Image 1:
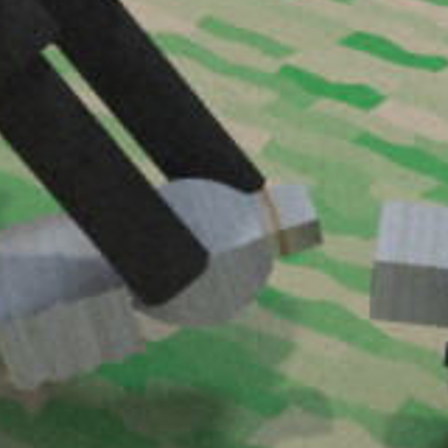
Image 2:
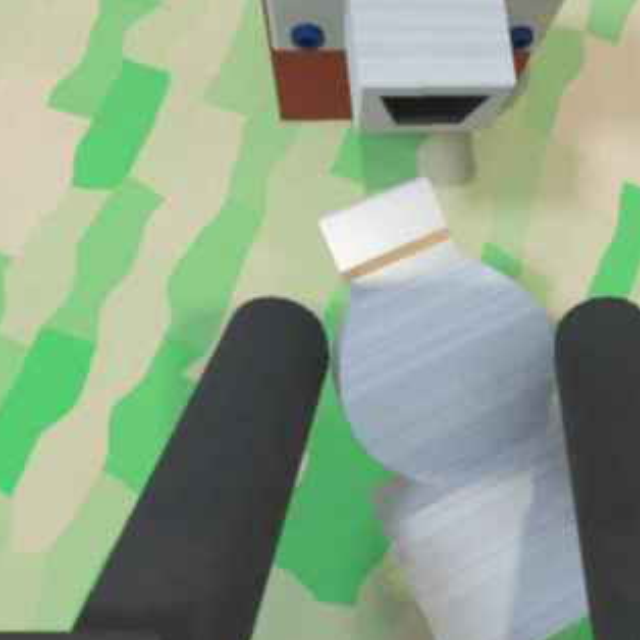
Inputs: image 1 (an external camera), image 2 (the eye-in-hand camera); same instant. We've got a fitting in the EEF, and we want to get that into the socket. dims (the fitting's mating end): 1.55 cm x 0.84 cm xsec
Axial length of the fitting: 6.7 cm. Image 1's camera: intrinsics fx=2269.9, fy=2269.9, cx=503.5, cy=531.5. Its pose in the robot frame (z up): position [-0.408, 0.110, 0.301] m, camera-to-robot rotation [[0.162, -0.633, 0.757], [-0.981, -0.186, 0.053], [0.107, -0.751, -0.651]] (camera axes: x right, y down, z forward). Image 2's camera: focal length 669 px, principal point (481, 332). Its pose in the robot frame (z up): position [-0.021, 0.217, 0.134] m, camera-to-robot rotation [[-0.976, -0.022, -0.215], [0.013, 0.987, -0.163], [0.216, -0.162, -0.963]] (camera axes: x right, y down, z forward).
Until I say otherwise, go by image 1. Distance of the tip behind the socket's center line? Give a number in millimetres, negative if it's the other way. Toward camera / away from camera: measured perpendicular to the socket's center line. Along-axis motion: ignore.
8.1
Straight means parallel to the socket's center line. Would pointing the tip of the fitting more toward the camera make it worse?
No
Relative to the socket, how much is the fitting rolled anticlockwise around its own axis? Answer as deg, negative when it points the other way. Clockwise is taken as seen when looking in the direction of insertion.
0
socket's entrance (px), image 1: (375, 259)
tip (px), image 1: (314, 215)
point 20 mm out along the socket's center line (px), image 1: (275, 247)
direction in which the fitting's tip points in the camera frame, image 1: [0.94, -0.31, 0.11]
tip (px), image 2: (368, 199)
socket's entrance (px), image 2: (432, 110)
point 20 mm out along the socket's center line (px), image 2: (449, 243)
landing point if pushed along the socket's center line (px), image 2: (358, 106)
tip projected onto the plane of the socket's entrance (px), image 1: (380, 222)
